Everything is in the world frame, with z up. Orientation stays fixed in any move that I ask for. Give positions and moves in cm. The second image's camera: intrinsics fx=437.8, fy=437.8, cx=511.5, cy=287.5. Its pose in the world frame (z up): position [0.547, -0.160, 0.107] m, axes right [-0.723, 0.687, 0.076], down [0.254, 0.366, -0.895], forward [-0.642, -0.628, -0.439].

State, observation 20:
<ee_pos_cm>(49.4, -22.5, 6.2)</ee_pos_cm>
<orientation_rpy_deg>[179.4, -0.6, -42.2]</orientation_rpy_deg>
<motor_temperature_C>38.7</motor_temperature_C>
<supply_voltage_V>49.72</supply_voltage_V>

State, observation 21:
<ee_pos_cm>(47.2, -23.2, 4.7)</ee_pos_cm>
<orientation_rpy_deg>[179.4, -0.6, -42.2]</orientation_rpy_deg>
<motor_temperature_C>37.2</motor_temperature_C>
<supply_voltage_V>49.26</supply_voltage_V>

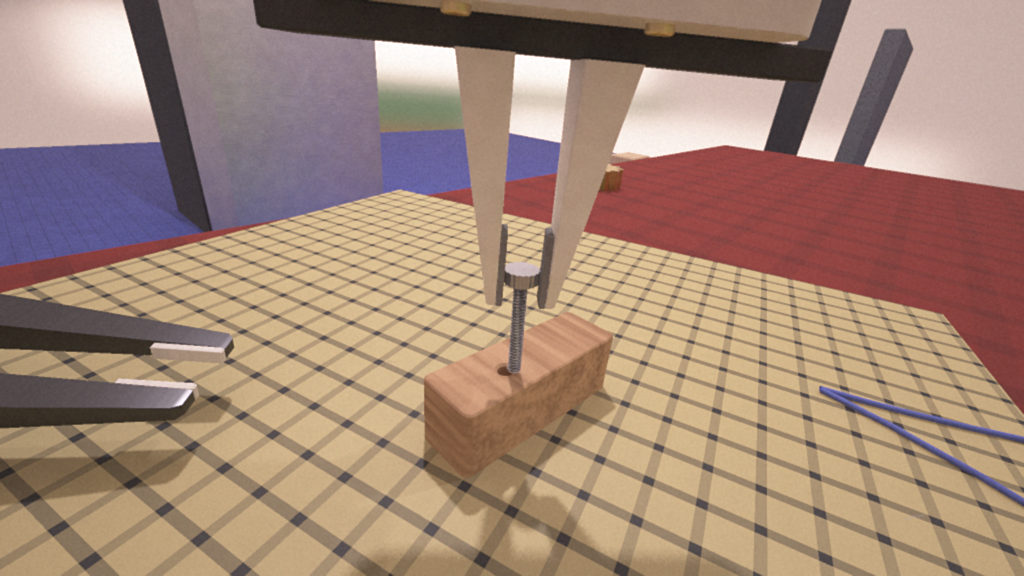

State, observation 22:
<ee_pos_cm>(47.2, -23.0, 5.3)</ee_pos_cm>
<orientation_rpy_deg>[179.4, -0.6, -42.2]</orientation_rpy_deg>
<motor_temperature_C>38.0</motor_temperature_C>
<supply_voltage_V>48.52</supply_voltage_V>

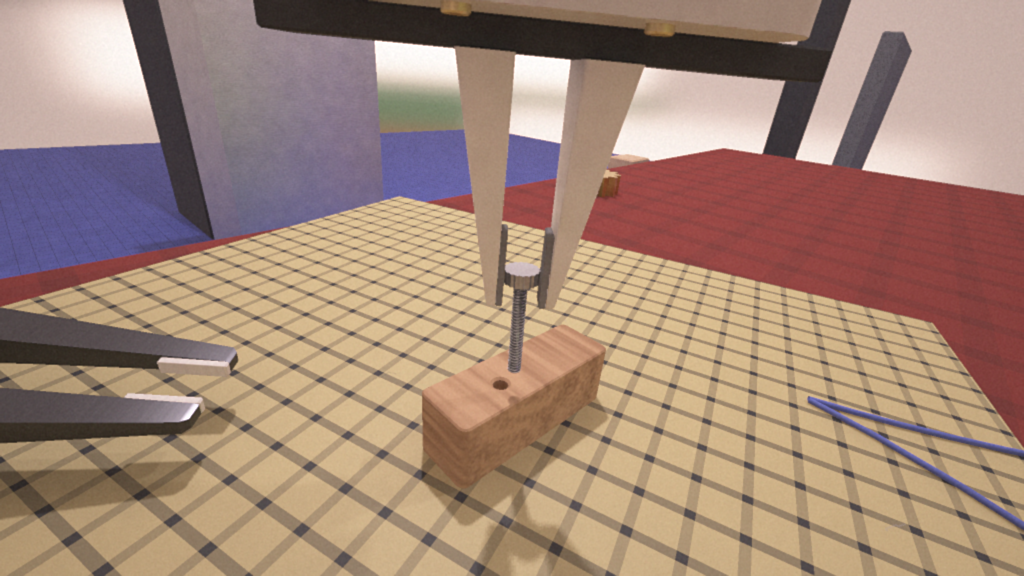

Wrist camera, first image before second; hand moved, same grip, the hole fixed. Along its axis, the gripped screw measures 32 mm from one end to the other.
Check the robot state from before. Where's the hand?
(47.2, -23.0, 5.3)
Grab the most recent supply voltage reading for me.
48.52 V
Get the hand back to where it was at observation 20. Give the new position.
(49.4, -22.5, 6.2)
